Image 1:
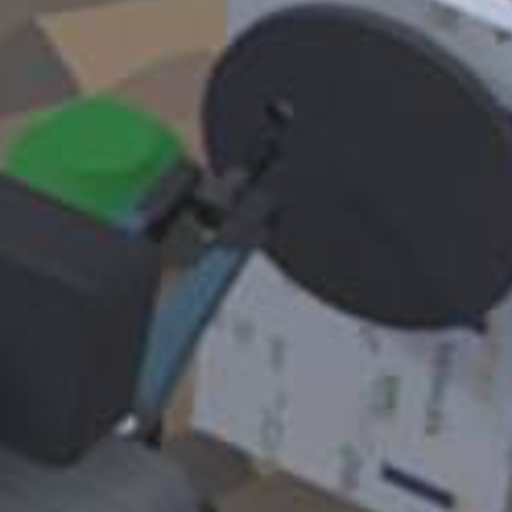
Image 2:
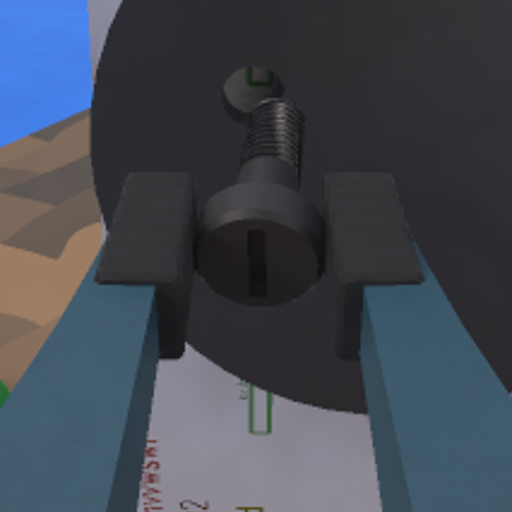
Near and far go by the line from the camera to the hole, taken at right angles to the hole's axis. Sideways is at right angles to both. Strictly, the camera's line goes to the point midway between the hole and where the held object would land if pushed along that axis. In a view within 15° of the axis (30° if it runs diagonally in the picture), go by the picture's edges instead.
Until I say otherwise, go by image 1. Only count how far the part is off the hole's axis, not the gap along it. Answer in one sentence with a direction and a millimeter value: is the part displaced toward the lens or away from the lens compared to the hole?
It is displaced 1.7 mm toward the lens.

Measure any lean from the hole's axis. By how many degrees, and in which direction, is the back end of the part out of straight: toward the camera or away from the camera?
14°, away from the camera

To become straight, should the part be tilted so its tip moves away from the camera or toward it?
It should be tilted so its tip moves away from the camera.

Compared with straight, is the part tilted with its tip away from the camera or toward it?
It's tilted with its tip toward the camera.

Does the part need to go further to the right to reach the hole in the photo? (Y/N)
N

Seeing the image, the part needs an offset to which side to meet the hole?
The left

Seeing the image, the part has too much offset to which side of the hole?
The right
